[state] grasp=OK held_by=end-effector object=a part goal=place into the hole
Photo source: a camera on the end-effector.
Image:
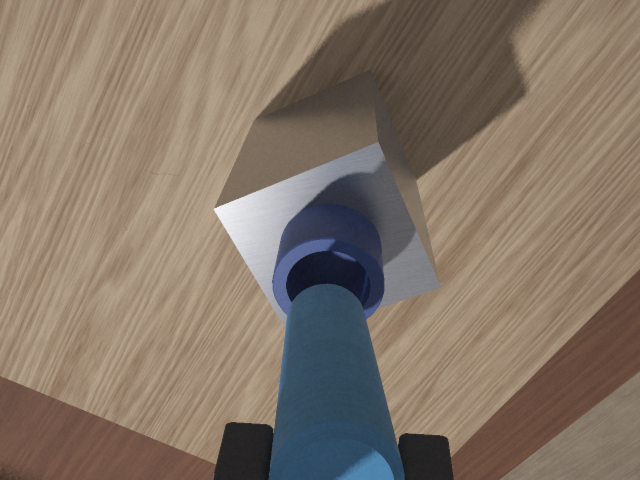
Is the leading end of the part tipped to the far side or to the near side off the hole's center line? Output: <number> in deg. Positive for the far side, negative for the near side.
17
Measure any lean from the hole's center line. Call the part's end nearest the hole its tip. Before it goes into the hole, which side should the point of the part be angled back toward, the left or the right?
It should be angled back toward the right.
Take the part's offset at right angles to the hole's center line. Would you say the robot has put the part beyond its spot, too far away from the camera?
Yes
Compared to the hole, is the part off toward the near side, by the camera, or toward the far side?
Toward the far side, 5.5 mm.
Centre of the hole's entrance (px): (328, 287)
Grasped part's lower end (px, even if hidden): (325, 319)
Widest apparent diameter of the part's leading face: 65 px
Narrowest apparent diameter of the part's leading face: 61 px
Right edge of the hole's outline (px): (370, 289)
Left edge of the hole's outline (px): (286, 284)
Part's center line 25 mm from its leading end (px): (328, 352)
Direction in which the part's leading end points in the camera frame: [-0.02, -0.21, 0.98]
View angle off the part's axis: 21 degrees
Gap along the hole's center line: 9.4 mm
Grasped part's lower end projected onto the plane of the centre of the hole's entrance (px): (326, 301)
